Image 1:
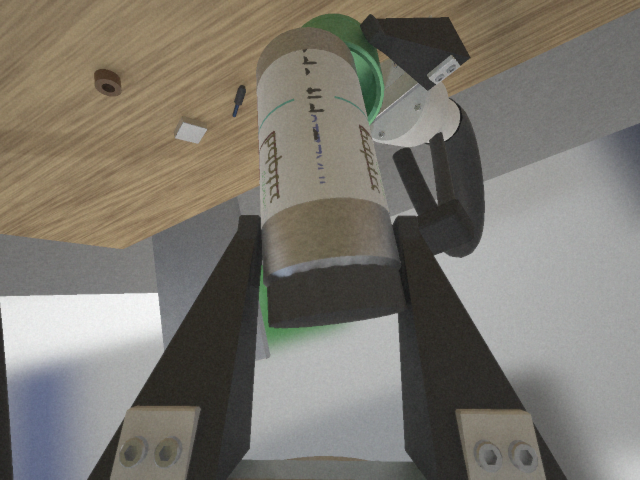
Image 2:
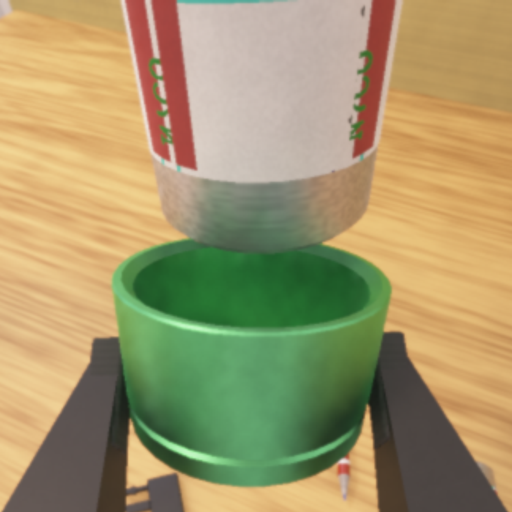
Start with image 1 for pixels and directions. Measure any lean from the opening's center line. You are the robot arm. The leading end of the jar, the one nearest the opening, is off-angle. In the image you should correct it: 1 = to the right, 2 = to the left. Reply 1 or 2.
1
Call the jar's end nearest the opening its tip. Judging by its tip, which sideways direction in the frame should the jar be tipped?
Right
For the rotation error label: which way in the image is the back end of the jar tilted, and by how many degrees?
Right, 8°
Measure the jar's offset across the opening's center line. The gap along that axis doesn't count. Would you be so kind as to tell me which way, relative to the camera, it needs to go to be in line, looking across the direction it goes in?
Away from the camera
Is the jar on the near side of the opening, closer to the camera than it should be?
Yes
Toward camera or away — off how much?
14.9 mm toward the camera.
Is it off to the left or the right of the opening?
left
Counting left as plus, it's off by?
13.8 mm
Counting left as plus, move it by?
-13.8 mm
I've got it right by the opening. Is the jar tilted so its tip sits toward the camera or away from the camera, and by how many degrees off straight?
Tip toward the camera, 12°
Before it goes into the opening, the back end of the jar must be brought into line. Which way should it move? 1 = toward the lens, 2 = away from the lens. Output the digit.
1
